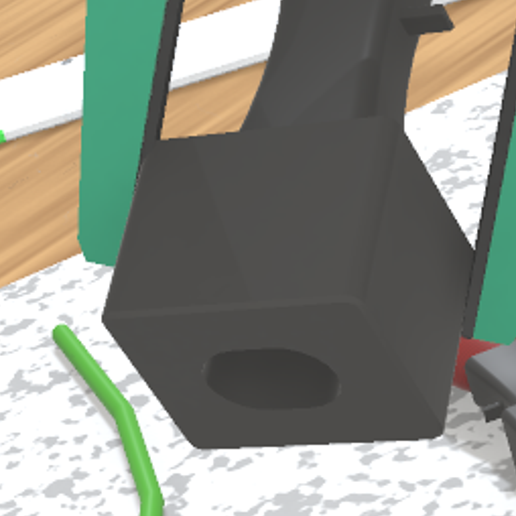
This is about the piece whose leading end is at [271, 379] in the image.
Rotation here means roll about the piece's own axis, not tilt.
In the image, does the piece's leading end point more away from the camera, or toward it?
Toward

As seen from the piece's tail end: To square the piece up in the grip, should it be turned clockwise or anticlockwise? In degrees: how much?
Anticlockwise, 28°
